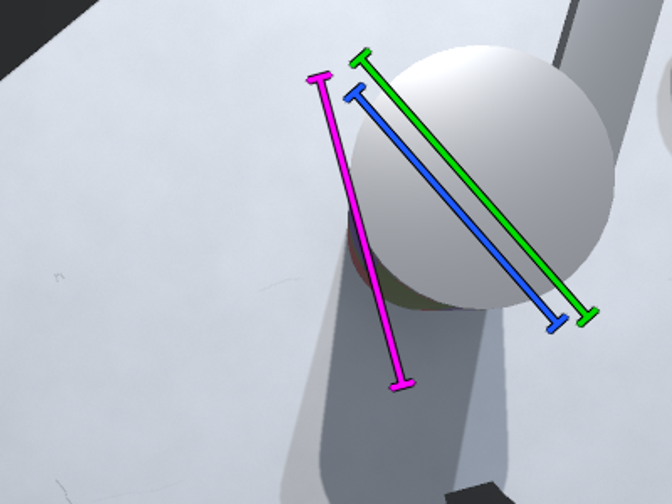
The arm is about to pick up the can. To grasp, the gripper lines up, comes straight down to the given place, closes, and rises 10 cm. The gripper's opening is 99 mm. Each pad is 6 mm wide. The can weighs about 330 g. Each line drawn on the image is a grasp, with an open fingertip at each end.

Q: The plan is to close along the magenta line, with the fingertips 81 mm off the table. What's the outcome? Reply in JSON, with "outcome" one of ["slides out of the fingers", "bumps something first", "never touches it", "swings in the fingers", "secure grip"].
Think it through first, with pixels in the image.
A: Open fingertips: (319, 77) and (402, 385)
Way in: clear.
The fingers overlap it by 41 mm from their tips.
They meet a corner or a slope.
That's too steep for friction to hold.
Answer: {"outcome": "slides out of the fingers"}
